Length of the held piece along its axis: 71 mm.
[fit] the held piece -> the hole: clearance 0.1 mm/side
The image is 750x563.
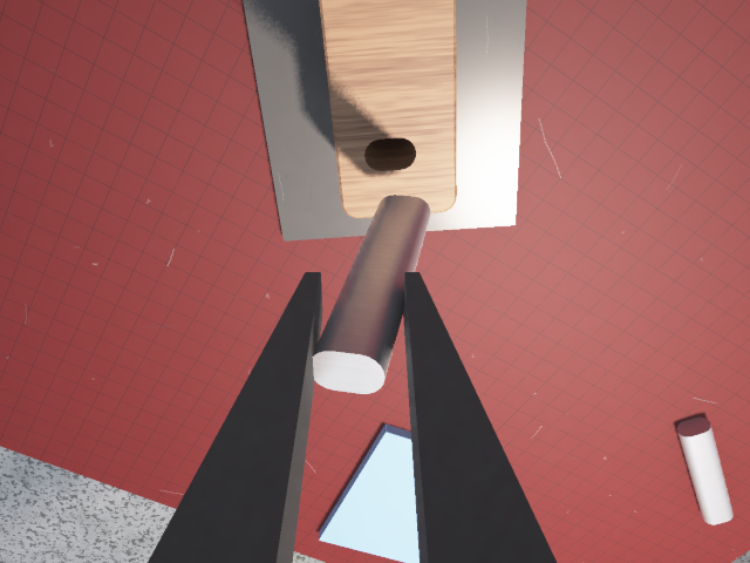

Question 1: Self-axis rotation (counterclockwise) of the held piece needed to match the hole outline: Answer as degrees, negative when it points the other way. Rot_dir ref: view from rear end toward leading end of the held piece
4
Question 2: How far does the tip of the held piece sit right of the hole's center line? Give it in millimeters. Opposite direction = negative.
2.3
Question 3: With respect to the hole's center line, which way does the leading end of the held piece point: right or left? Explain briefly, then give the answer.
Leading end at (404, 211)
50 mm back along its center line: (368, 311)
If it were straight, that would be at (416, 315)
The difference has a component of 47.1 px left
At about 4.6 px/mm, that's 47.1 / 4.6 = 10.2 mm
Its rear end leans asin(10.2 / 50) = 12° that way, so its leading end points right
=> Right
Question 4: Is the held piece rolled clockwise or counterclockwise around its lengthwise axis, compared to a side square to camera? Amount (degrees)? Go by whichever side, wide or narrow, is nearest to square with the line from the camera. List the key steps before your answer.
Across its leading end, its midline runs from (378, 209) to (430, 213)
Square to the camera, that would run from (379, 202) to (428, 220)
So it's rolled about 17° counterclockwise
=> Counterclockwise, 17°
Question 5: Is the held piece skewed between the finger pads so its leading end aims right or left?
Right
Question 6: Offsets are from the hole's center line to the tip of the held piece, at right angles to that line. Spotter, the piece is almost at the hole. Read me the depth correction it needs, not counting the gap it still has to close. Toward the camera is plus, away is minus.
+10.7 mm
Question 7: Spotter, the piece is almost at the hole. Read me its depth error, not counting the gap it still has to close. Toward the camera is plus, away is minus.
-10.7 mm
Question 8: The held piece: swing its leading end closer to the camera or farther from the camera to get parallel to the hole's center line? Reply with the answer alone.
Closer
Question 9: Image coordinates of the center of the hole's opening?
(390, 154)
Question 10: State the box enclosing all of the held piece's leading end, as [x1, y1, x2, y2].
[378, 194, 430, 227]
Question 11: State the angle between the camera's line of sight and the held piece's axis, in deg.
27°
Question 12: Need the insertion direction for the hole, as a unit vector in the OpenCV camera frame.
[-0.01, -0.54, 0.84]
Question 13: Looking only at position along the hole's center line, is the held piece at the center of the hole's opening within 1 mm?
No
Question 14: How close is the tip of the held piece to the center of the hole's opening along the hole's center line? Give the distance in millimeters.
16.5 mm
